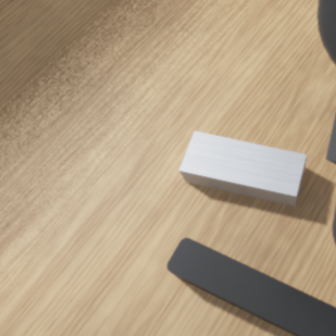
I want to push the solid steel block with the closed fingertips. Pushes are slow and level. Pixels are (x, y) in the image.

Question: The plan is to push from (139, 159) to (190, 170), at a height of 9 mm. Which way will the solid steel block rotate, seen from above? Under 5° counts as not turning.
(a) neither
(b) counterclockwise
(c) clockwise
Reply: a
